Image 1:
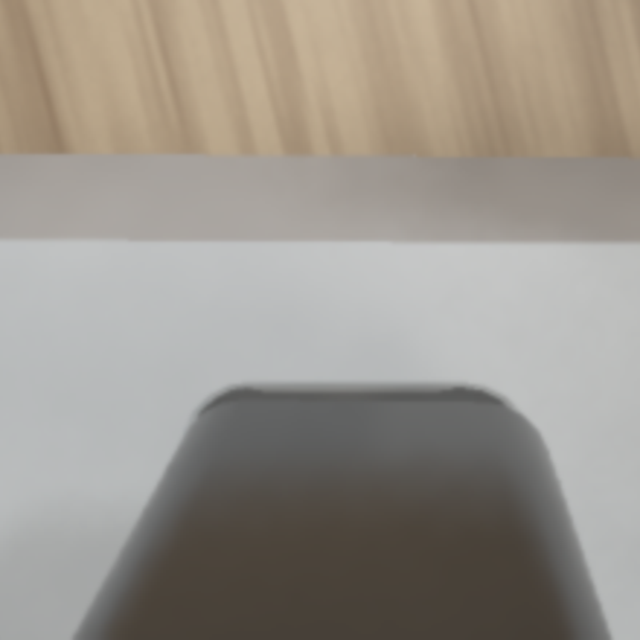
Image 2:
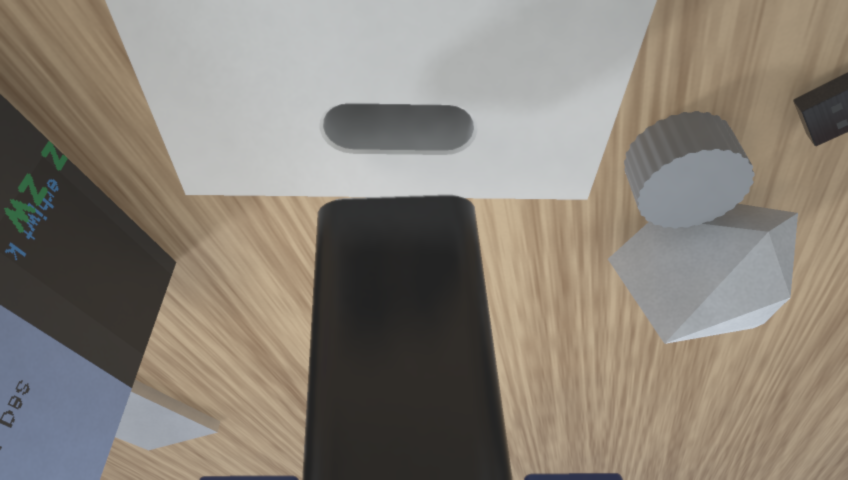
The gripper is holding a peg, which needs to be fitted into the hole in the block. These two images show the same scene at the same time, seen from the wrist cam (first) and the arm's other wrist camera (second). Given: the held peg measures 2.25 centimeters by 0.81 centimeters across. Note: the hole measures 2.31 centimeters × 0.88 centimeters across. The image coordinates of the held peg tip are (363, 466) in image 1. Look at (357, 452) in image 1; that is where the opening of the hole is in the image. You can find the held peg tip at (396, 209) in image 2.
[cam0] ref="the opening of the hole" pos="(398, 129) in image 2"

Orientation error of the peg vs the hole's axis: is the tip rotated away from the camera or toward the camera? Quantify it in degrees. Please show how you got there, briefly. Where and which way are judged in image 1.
Tip at (363, 466)
20 mm back along its center line: (352, 576)
If it were straight, that would be at (374, 623)
The difference has a component of 46.7 px toward the camera
At about 20.29 px/mm, that's 46.7 / 20.29 = 2.3 mm
Its rear end leans asin(2.3 / 20) = 7° that way, so its tip points away from the camera
=> Away, 7°
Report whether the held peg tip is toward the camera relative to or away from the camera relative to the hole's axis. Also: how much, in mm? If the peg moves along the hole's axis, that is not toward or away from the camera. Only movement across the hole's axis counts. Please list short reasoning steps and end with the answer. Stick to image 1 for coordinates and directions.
Image 1: tip at (363, 466), hole at (357, 452)
Image 2: tip at (396, 209), hole at (398, 129)
Let g be the gap along the axis, d the offset away from image 1's camera, and s the offset to the right in image 1
s ≈ 0.4 mm
In image 1 it looks 0.8 mm out along the axis: 0.35 g + 0.94 d = 0.8
In image 2 it looks 11.3 mm out along the axis: 0.62 g - 0.78 d + 0.09 s = 11.3
Solving: g = 13.1 mm, d = -4.0 mm
=> Toward, 4.0 mm
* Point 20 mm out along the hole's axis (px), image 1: (364, 584)
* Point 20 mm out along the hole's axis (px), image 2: (395, 227)
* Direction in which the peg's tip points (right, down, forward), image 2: [-0.06, -0.83, 0.56]
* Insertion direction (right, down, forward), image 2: [-0.01, -0.76, 0.65]
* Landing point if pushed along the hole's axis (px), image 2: (398, 150)
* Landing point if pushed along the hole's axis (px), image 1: (358, 394)
